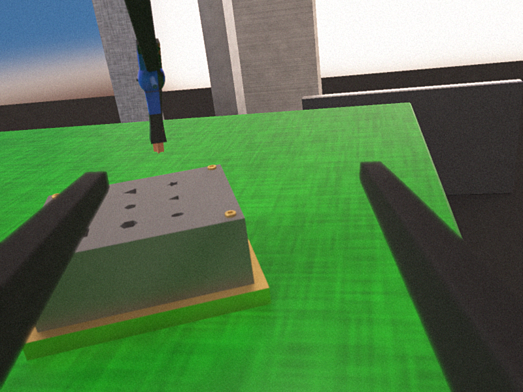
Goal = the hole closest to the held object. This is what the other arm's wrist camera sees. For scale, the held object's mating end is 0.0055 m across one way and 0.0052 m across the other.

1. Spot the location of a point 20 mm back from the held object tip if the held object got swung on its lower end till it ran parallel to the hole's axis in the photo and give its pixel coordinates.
[151, 113]

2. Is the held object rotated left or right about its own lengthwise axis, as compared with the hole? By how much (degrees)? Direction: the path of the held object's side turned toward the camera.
Hard to tell from this view: somewhere between 31 degrees left and 14 degrees right. A closer look or another angle would help.

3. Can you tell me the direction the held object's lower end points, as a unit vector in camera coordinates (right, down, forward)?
[-0.06, 0.74, 0.67]

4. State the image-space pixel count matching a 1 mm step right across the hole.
1.9

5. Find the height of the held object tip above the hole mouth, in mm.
19.4

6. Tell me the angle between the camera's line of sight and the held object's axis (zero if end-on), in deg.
54

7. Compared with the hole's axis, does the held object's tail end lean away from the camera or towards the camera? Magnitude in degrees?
21 degrees towards

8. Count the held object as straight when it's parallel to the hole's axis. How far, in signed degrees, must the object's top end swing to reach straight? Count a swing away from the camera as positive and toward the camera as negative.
+21°

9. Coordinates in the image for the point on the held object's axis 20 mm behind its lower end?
[155, 118]

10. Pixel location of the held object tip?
[159, 150]

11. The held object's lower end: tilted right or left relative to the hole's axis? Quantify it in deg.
5 degrees left

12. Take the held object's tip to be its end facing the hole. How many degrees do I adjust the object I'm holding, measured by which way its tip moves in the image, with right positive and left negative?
5°
